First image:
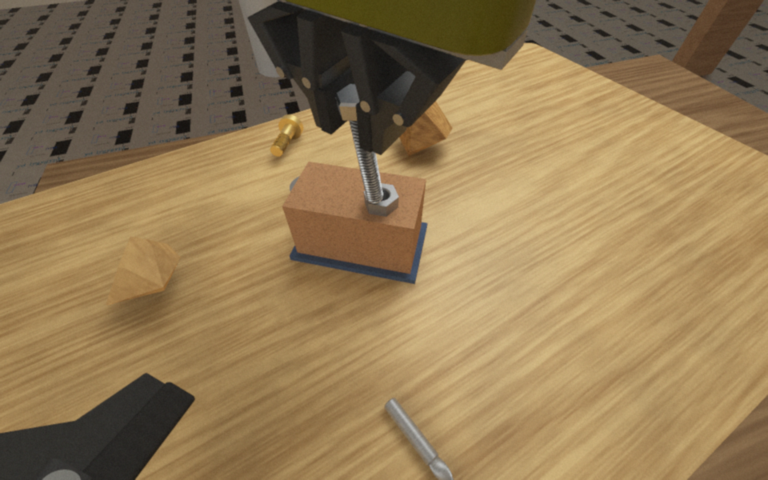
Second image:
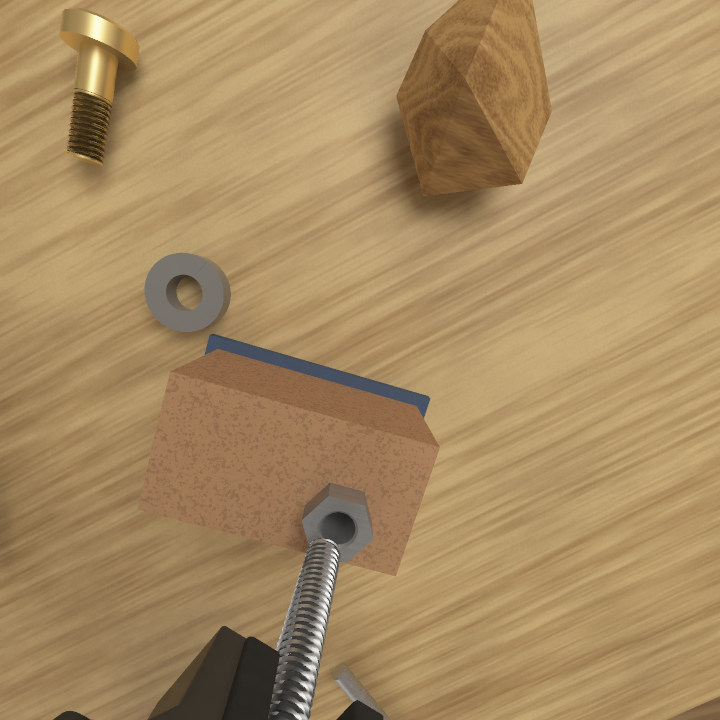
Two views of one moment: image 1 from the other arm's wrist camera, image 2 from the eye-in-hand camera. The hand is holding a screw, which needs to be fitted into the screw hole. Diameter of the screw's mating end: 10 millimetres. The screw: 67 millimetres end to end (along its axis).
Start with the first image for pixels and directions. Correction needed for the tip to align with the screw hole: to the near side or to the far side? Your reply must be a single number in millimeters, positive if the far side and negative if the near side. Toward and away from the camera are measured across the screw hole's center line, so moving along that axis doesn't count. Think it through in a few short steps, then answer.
The first image: tip at (375, 197), screw hole at (381, 194)
The second image: tip at (324, 551), screw hole at (337, 529)
Let g be the gap along the axis, d the offset away from the first image's camera, and s the offset to the right in the first image
s ≈ -3.7 mm
In the first image it looks -1.8 mm out along the axis: 0.73 g + 0.69 d + 0.01 s = -1.8
In the second image it looks 6.0 mm out along the axis: 0.51 g - 0.86 d - 0.02 s = 6.0
Solving: g = 2.6 mm, d = -5.3 mm
Final answer: 5.3

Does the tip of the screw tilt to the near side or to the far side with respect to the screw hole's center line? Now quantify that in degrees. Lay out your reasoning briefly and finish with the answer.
If it were straight, the screw would be seen about 46° from end-on
It's seen about 42° from end-on
Its rear end leans 46 - 42 = 4° to the near side, so its tip points to the far side
Final answer: 4 deg to the far side

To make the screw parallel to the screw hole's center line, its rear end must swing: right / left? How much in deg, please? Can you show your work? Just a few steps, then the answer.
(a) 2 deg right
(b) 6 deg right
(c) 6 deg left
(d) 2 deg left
Tip at (375, 197)
50 mm back along its center line: (360, 126)
If it were straight, that would be at (371, 120)
The difference has a component of 11.4 px left
At about 2.13 px/mm, that's 11.4 / 2.13 = 5.4 mm
Its rear end leans asin(5.4 / 50) = 6° that way, so its tip points right
Final answer: b
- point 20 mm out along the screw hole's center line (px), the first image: (380, 167)
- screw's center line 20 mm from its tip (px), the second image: (310, 605)
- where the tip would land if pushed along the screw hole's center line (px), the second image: (324, 546)
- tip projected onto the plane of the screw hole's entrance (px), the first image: (375, 200)
